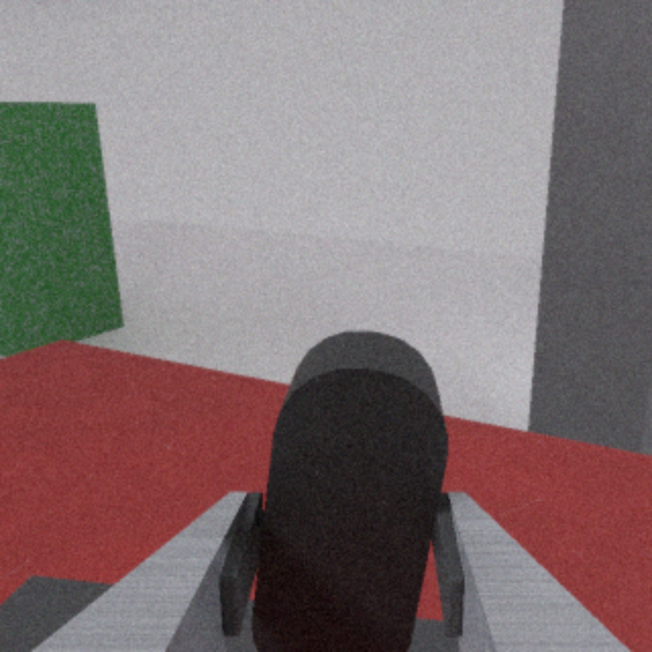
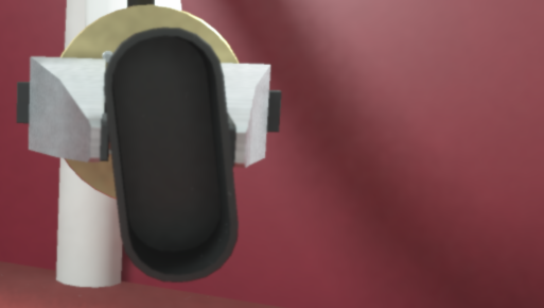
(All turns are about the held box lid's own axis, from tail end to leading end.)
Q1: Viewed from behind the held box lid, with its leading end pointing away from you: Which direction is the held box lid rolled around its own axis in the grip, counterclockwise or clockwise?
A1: Clockwise
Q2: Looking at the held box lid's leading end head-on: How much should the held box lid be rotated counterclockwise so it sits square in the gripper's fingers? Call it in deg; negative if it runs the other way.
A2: -9
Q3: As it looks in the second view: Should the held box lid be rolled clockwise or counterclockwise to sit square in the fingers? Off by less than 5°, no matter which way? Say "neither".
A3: Clockwise
